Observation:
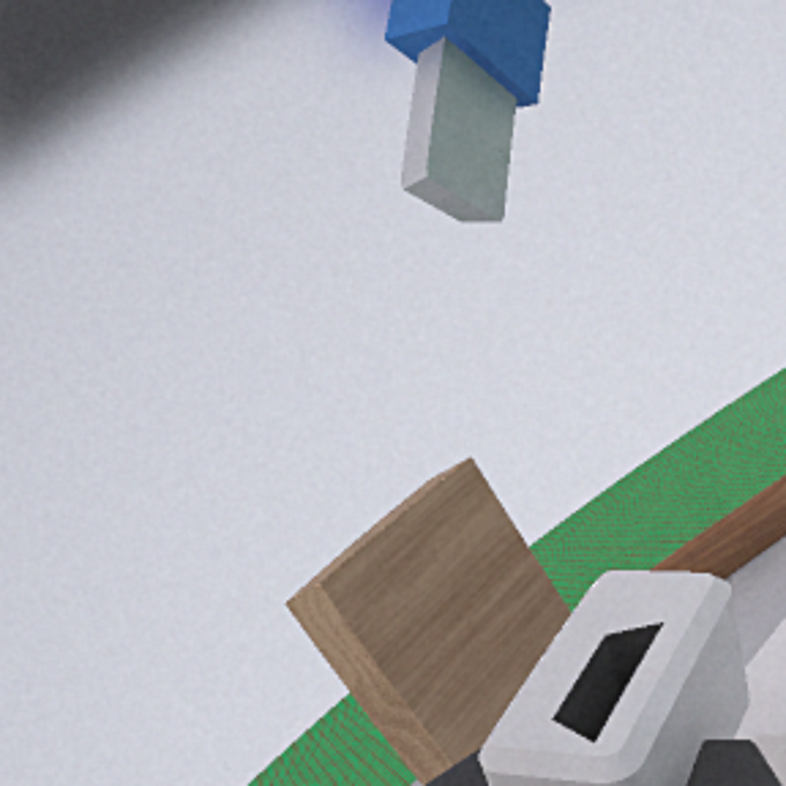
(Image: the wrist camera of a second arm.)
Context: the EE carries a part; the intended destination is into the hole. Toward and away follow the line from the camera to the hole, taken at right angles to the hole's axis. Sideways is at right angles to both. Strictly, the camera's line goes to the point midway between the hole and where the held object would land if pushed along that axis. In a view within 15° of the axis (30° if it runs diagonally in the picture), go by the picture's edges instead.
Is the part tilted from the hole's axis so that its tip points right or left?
left

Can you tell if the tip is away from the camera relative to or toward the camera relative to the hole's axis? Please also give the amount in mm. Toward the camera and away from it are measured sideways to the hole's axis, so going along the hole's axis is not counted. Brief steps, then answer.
Tip at (449, 203), hole at (605, 676)
Gap along the axis ≈ 53.0 mm
Pushed straight in, it lands at (536, 576)
Its miss has a component of 114.6 px away from the camera
Scale that way ≈ 4.08 px/mm
Offset = 114.6 / 4.08 = 28.1 mm
Final answer: away, 28.1 mm

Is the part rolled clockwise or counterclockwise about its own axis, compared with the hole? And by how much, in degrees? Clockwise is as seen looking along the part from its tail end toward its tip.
counterclockwise, 5°

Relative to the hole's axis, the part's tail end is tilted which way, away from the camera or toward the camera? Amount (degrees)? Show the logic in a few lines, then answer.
If it were straight, the part would be seen about 82° from end-on
It's seen about 109° from end-on
Its tail end leans 109 - 82 = 27° away from the camera, so its tip points toward the camera
Final answer: away, 27°
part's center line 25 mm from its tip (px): (473, 23)
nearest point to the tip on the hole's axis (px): (504, 229)
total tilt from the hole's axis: 31°
